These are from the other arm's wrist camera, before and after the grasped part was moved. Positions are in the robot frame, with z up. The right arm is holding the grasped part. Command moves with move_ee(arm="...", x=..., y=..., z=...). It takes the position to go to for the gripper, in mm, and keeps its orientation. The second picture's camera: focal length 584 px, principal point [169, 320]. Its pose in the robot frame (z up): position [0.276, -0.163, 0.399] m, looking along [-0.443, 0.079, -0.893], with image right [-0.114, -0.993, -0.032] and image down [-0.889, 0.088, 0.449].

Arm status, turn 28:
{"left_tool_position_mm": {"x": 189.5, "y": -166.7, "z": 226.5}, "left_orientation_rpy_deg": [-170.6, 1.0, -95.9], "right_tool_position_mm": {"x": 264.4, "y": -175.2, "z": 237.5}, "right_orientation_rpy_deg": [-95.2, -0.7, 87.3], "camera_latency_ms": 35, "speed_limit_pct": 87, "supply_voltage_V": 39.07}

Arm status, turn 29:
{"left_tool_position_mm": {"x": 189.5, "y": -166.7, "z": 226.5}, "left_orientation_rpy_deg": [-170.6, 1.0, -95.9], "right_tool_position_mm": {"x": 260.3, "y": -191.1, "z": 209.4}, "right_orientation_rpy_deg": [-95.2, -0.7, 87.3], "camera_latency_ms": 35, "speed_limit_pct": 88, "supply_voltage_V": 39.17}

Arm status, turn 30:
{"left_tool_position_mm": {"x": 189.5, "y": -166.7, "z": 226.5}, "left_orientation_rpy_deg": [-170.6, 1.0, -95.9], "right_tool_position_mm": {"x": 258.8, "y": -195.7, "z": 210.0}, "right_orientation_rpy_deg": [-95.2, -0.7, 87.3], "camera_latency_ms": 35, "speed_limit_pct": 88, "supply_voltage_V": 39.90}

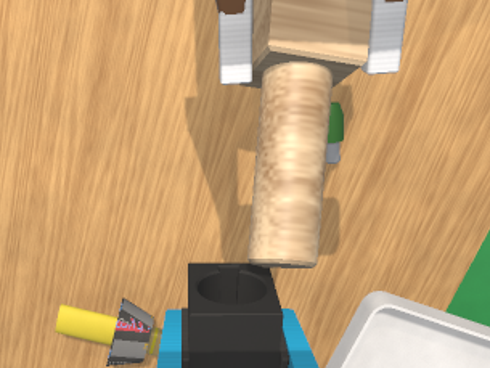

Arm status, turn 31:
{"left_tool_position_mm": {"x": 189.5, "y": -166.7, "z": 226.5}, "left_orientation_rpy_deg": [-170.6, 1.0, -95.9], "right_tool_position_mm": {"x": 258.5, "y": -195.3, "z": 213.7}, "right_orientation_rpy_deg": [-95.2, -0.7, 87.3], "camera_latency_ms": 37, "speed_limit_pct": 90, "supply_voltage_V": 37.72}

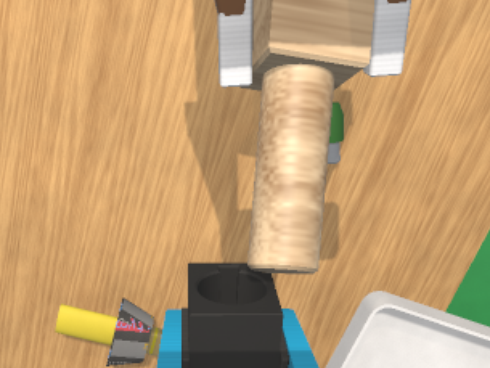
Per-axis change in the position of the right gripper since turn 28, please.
{"x": -5.9, "y": -20.1, "z": -23.8}
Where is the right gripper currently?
{"x": 258.5, "y": -195.3, "z": 213.7}
